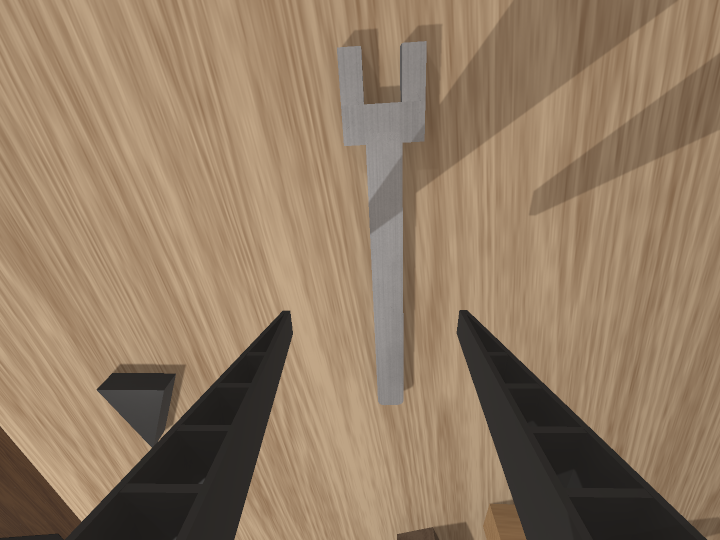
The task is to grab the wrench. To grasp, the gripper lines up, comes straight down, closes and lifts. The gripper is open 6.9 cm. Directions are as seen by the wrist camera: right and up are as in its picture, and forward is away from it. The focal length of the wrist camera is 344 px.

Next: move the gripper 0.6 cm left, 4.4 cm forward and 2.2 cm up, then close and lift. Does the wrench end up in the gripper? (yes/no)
yes
